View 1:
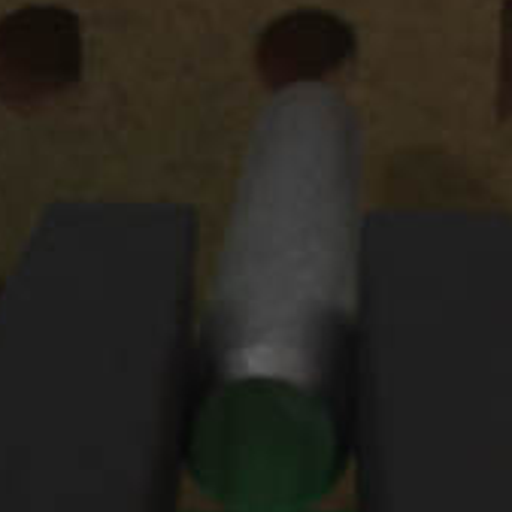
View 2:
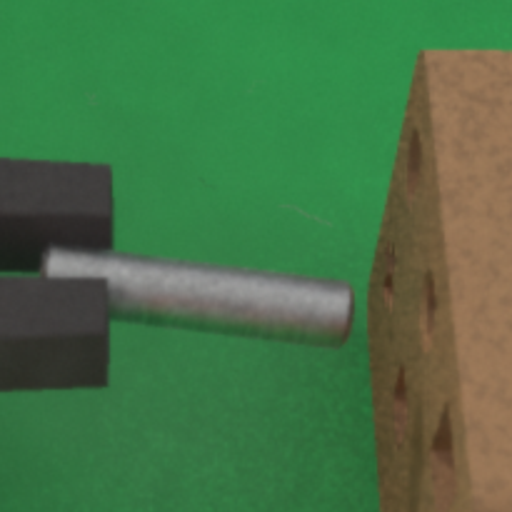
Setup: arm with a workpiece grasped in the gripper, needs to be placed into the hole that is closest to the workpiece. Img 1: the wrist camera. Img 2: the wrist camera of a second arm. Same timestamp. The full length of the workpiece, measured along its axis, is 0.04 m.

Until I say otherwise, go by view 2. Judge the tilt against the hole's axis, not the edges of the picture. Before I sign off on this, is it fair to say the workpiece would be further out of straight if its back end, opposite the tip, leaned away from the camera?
No
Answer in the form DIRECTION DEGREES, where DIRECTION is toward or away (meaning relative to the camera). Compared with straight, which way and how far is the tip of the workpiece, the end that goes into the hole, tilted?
away 3
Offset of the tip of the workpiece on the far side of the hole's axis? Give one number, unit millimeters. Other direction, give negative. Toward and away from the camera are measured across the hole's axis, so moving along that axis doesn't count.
1.0
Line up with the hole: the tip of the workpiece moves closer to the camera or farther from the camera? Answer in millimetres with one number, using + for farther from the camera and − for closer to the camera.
-1.0
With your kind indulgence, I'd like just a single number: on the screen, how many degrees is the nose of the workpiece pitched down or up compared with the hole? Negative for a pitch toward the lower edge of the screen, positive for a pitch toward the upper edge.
-6°
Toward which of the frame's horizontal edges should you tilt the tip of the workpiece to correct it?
Toward the top edge
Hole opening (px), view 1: [309, 62]
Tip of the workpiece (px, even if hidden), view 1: [309, 130]
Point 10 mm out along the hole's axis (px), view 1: [309, 115]
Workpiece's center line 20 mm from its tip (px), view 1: [292, 247]
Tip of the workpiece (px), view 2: [348, 316]
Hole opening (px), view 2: [427, 310]
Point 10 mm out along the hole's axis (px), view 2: [349, 309]
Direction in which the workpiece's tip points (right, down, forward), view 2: [0.99, 0.12, 0.07]
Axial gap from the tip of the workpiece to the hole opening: 10.0 mm
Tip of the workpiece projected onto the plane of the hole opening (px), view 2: [425, 317]
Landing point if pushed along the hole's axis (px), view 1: [309, 76]
